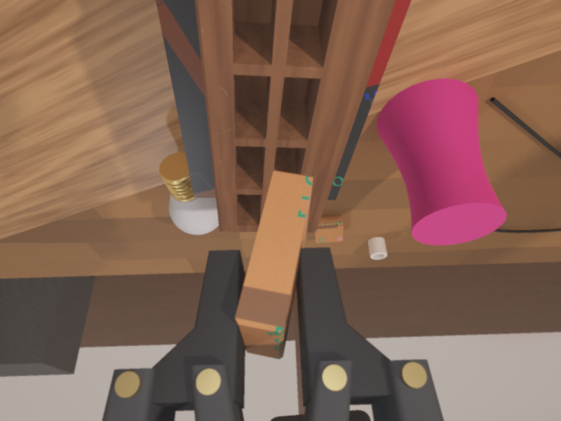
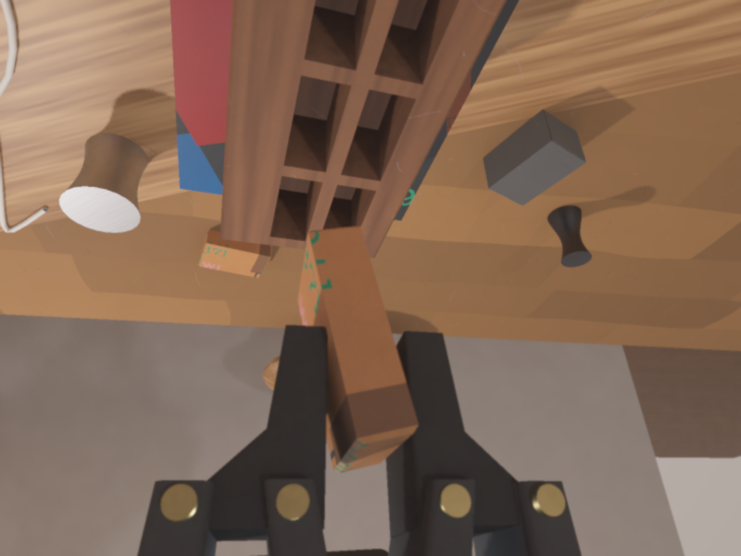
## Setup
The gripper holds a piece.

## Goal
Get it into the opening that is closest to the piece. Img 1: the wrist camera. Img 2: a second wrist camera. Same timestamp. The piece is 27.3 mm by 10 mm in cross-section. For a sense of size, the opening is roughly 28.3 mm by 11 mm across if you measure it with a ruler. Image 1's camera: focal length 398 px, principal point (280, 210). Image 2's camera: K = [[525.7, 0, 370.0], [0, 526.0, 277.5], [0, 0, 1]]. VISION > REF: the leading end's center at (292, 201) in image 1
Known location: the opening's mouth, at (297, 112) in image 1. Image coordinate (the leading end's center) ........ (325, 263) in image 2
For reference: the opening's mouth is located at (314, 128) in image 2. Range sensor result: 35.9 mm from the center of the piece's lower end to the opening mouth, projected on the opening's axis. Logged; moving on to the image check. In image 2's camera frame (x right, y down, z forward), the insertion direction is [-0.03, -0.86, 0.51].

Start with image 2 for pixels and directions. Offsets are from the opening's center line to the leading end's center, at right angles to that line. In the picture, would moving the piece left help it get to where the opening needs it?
Yes
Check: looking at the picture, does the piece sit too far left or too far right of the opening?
Too far right
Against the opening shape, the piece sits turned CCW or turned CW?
CCW
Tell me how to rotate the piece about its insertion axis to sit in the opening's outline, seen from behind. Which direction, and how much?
Clockwise, 4.7 degrees
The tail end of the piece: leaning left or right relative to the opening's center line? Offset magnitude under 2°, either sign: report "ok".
Right
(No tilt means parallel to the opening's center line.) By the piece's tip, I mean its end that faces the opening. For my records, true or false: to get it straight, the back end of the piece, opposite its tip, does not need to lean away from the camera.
True
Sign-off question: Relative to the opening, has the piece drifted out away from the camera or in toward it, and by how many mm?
Out away from the camera, 3 mm
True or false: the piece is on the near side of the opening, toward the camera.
False
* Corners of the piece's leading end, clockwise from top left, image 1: (277, 170), (310, 176), (304, 226), (277, 221)
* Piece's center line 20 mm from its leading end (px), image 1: (278, 266)
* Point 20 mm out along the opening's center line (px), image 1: (300, 160)
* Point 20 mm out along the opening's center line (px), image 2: (312, 194)
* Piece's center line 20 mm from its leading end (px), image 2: (347, 353)
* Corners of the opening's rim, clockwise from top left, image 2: (300, 75), (351, 85), (325, 172), (283, 165)
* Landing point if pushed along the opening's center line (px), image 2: (327, 138)
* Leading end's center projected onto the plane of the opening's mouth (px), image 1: (287, 106)
